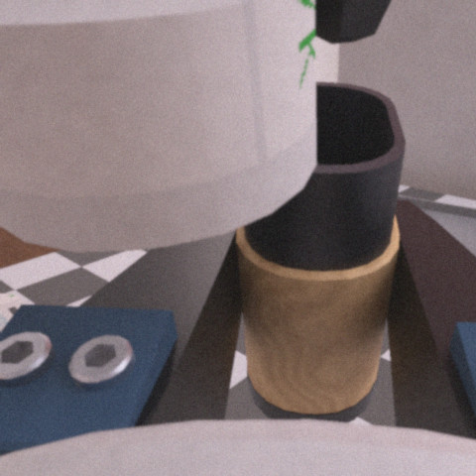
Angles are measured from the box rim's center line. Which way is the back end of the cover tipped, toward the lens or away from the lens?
Toward the lens
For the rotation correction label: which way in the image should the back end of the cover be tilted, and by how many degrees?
Right, 3°
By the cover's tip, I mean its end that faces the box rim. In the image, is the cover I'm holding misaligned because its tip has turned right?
Yes
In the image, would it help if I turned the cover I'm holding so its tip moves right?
No
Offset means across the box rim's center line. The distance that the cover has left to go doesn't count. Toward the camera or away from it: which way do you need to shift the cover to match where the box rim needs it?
Away
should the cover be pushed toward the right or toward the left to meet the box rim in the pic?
toward the right
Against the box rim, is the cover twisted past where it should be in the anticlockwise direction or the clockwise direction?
anticlockwise
